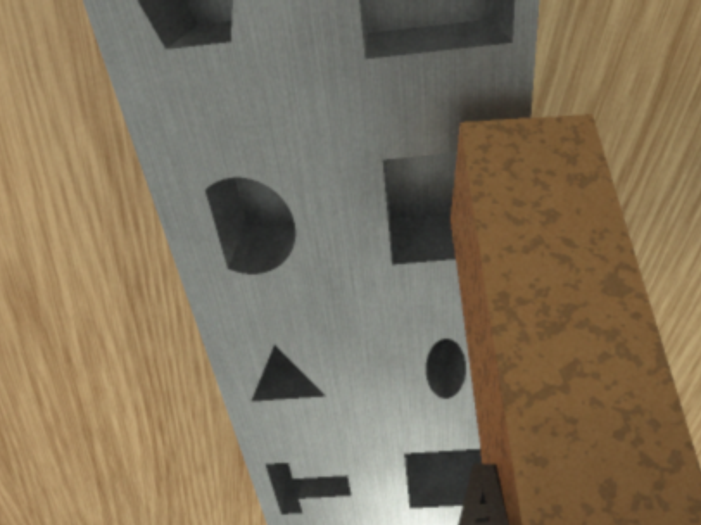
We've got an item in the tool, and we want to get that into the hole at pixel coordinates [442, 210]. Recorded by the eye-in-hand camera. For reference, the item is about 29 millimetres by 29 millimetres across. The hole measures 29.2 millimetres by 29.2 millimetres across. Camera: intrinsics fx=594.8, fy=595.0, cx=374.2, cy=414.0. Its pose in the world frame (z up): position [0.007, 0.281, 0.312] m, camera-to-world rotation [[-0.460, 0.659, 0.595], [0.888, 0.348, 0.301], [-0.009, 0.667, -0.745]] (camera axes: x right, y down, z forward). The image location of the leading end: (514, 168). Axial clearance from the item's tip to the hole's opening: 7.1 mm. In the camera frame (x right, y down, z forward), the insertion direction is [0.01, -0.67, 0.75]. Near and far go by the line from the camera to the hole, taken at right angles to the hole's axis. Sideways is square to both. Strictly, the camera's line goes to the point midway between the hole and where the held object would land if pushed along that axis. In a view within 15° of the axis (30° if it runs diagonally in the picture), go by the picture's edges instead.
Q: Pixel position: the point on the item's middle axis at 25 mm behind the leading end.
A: (530, 247)
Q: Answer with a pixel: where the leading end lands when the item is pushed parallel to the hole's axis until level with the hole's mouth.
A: (509, 158)
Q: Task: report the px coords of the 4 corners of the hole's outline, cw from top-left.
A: (382, 159), (499, 148), (495, 256), (391, 265)
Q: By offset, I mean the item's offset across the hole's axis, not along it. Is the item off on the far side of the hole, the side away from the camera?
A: No
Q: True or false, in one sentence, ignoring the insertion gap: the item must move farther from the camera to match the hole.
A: True, it must move farther from the camera.
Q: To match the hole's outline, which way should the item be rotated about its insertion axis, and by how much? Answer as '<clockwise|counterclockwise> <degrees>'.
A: counterclockwise 3
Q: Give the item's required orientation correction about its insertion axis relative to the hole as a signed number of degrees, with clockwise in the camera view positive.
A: -3°
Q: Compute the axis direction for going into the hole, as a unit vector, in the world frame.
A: [0.00, 0.00, -1.00]
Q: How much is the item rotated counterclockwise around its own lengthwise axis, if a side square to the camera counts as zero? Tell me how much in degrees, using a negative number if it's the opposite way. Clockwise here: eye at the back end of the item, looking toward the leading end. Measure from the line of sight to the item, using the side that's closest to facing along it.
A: -18
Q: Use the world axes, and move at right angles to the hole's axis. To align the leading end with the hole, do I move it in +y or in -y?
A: -y
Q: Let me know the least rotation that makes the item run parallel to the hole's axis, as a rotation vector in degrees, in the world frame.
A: [12, -18, 0]
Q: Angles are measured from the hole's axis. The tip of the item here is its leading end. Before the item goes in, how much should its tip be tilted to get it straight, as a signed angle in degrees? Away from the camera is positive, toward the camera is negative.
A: +21°
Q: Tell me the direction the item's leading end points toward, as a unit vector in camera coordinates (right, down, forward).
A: [-0.04, -0.89, 0.45]
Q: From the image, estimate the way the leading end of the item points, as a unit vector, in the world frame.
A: [-0.30, -0.21, -0.93]
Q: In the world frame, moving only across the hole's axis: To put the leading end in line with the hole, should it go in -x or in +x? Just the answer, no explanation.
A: +x
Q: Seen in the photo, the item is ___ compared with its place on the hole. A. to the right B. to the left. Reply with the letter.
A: A
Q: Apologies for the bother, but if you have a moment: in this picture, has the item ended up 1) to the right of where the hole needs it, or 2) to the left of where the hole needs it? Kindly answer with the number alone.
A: 1
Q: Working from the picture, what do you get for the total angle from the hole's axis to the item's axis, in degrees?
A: 22
